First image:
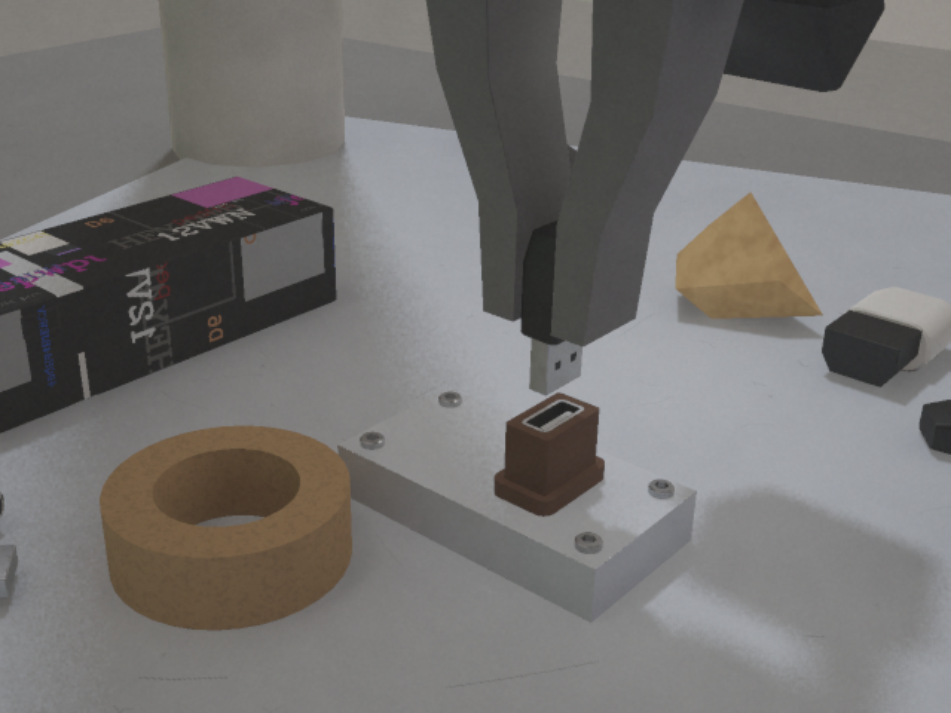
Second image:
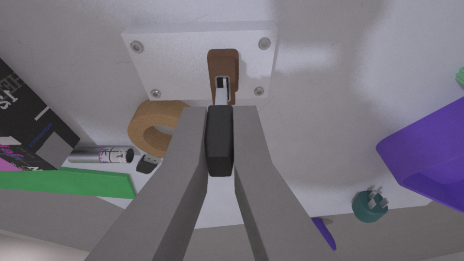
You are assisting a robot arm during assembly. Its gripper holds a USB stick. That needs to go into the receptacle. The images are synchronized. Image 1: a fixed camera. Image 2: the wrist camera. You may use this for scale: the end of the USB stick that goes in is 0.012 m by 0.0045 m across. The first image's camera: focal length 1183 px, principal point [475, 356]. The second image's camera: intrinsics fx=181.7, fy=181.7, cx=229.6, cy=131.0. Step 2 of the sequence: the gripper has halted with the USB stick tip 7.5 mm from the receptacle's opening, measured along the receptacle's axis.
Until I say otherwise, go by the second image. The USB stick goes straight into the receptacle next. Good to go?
Yes. It's lined up and straight, so slide it straight in.
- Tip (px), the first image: [555, 383]
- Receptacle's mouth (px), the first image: [553, 415]
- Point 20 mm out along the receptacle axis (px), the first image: [558, 327]
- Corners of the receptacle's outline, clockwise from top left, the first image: [524, 422], [561, 401], [581, 408], [544, 430]
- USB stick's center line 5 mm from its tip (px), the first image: [556, 361]
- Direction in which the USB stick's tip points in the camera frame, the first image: [-0.02, 0.90, 0.44]
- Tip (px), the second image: [222, 99]
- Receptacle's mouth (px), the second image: [223, 89]
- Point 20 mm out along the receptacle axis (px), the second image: [221, 120]
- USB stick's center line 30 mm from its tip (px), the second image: [219, 158]
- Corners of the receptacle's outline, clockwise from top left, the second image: [216, 77], [228, 77], [229, 100], [218, 100]
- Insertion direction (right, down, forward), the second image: [0.00, -0.74, 0.67]
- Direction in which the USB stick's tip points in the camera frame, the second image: [0.00, -0.74, 0.67]
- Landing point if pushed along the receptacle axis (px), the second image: [222, 89]
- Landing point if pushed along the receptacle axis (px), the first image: [553, 415]
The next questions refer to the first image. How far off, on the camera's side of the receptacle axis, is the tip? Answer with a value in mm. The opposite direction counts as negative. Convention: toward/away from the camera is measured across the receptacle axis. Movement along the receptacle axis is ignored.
-0.2
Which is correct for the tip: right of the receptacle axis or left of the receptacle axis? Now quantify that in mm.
0.0 mm
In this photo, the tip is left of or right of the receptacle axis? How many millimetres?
0.0 mm
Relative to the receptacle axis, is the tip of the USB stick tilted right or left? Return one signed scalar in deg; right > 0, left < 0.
0
